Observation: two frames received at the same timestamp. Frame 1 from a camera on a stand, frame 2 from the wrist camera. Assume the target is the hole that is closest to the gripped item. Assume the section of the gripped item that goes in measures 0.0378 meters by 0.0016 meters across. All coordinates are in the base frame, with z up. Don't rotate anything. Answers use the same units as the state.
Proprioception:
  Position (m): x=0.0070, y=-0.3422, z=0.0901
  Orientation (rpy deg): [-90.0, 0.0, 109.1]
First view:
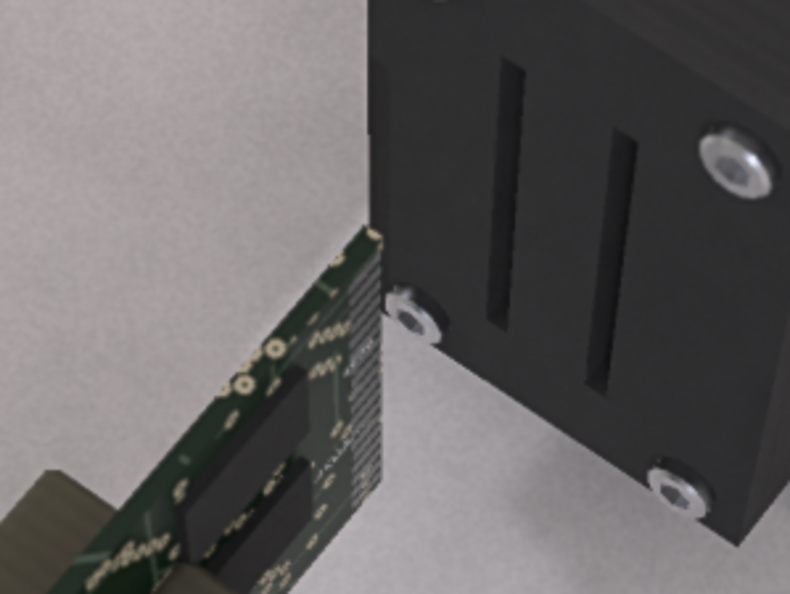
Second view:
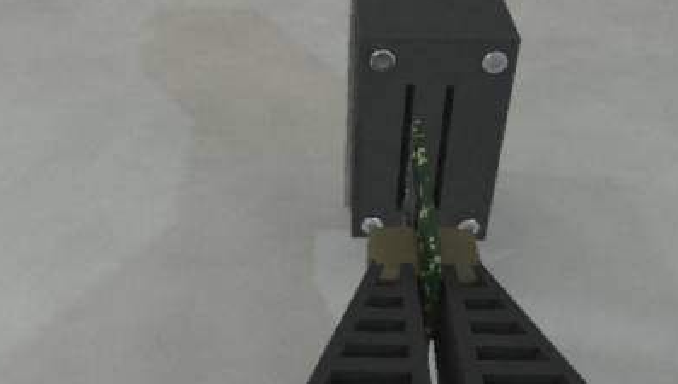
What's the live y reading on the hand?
-0.3422 m
